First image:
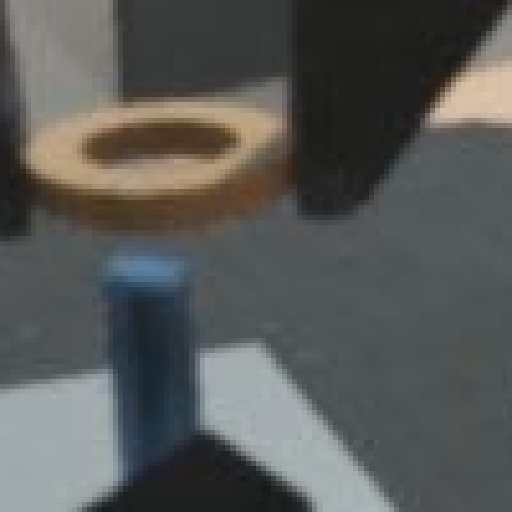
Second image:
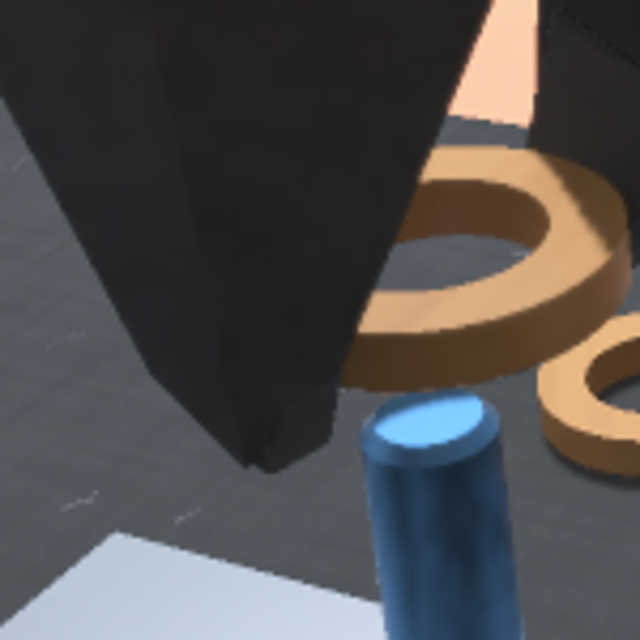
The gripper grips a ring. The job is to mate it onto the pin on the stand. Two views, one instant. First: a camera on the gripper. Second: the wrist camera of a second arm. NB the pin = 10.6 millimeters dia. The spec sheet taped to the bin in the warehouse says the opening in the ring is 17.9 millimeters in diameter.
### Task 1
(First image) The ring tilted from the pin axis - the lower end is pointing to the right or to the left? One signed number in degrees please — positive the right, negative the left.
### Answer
0
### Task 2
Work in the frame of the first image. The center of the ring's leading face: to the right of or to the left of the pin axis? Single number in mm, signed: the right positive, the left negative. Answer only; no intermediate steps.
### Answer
2.2
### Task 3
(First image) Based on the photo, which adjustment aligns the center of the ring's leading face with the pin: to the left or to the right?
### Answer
Left
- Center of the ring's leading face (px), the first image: [161, 184]
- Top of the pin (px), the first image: [146, 263]
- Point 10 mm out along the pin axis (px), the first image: [140, 181]
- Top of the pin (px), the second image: [428, 415]
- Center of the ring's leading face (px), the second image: [436, 291]
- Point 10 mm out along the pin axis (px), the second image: [413, 297]
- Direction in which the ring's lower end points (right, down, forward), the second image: [0.07, 0.94, 0.34]
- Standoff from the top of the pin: 9.4 mm
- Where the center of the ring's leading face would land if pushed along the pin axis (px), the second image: [449, 402]
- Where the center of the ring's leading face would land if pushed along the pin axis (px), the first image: [166, 262]
